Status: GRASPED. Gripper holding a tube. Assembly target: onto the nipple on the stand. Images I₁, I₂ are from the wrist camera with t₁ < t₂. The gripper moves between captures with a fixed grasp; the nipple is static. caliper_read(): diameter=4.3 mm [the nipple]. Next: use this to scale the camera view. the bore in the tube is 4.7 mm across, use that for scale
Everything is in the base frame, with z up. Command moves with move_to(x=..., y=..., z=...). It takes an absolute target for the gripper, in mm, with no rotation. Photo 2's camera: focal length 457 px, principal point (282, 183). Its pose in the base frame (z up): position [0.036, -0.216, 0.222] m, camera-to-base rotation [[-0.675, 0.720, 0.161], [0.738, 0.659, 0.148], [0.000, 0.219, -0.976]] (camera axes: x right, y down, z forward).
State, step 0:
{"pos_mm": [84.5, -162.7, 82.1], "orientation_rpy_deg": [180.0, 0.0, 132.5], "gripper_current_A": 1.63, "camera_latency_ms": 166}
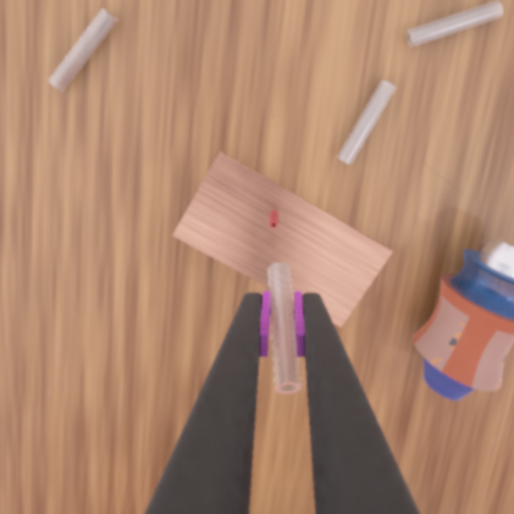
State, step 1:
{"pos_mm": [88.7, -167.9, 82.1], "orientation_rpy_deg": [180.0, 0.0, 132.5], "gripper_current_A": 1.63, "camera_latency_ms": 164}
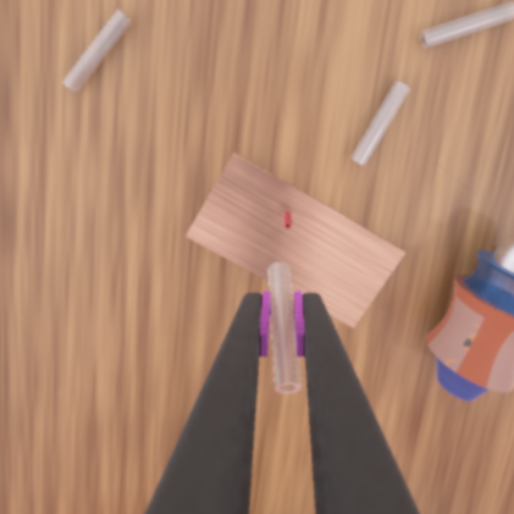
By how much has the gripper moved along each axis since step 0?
[4.2, -5.2, 0.0]

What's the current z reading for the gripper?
82.1 mm

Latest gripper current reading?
1.63 A
